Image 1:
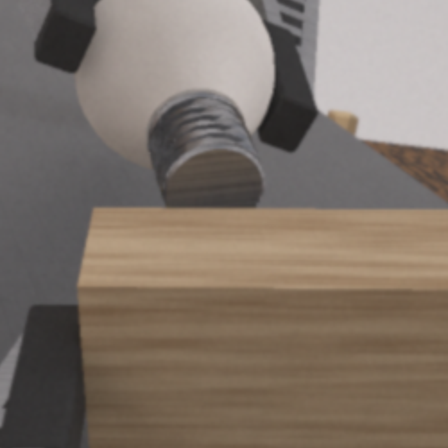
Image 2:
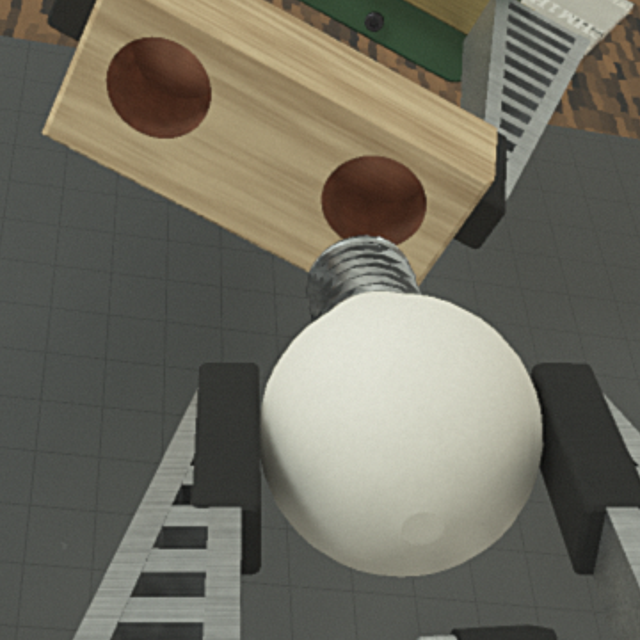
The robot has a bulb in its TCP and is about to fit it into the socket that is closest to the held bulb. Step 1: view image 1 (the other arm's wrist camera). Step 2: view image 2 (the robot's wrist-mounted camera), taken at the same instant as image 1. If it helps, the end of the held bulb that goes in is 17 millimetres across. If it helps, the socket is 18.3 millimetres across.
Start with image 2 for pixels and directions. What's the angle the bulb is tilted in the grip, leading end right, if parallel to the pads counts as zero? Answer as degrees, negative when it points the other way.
-3.3
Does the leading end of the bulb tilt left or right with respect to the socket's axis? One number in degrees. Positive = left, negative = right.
+13.7
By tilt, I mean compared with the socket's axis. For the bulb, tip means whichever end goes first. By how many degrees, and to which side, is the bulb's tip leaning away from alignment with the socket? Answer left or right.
13.7 degrees, left
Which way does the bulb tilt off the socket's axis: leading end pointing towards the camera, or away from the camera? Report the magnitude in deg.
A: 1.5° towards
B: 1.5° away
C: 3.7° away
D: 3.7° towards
C
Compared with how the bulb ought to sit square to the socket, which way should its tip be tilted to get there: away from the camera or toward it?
Toward it
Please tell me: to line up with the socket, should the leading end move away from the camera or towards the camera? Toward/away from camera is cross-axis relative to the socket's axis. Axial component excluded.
away
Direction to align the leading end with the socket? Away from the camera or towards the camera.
away
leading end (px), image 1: (214, 190)
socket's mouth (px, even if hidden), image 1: (210, 295)
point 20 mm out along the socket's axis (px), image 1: (212, 226)
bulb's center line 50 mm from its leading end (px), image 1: (164, 40)
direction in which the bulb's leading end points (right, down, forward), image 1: [0.19, 0.65, -0.74]
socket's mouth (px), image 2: (373, 203)
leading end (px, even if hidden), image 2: (359, 281)
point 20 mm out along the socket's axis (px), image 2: (360, 263)
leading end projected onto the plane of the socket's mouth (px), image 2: (377, 194)
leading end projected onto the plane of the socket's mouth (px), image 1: (211, 283)
